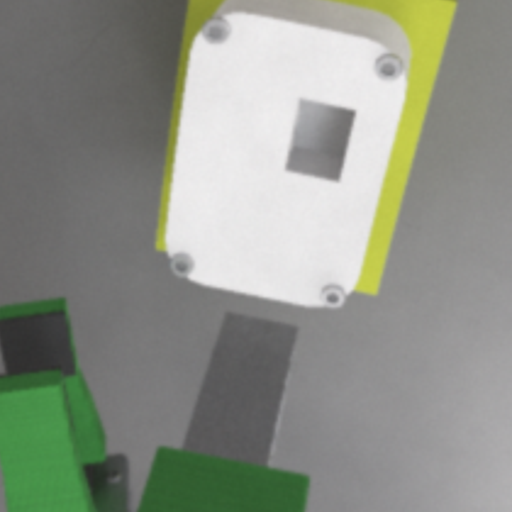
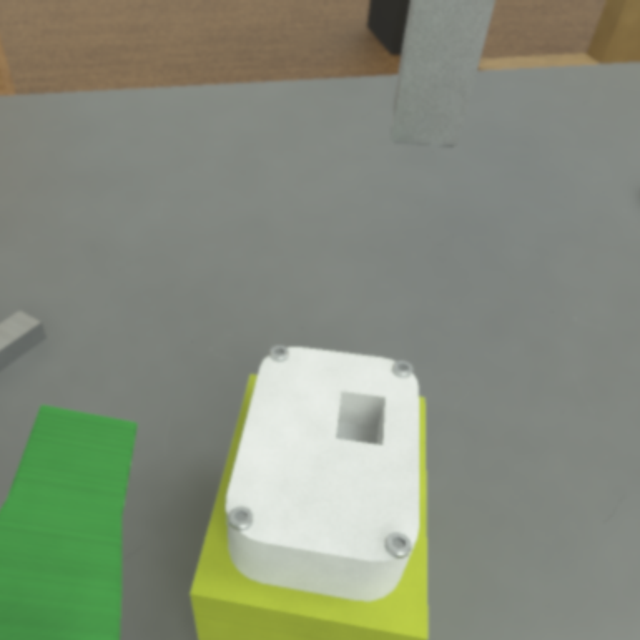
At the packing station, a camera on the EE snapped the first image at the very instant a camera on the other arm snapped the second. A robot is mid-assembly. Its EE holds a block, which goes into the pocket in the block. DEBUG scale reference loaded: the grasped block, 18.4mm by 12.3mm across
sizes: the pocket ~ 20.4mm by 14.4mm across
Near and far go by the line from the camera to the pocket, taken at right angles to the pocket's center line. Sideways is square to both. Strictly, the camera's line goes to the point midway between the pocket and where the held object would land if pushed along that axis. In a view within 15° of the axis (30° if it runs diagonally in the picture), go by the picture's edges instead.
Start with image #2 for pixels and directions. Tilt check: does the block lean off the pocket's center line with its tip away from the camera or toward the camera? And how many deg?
0°
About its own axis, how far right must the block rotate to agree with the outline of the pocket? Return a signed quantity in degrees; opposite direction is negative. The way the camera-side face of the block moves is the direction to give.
0
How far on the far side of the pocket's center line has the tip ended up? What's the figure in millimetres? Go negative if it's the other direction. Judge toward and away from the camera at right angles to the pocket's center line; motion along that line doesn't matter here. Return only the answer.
-0.8
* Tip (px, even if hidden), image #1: (255, 359)
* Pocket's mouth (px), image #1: (319, 140)
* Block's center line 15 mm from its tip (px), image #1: (240, 415)
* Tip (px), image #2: (422, 127)
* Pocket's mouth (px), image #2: (361, 417)
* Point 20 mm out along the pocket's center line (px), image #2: (370, 371)
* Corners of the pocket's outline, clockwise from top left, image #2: (341, 390), (385, 396), (383, 445), (335, 438)
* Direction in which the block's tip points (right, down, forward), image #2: [0.01, 0.68, 0.74]
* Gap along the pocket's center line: 89.7 mm
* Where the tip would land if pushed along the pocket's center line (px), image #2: (361, 419)
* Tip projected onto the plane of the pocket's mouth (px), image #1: (319, 143)
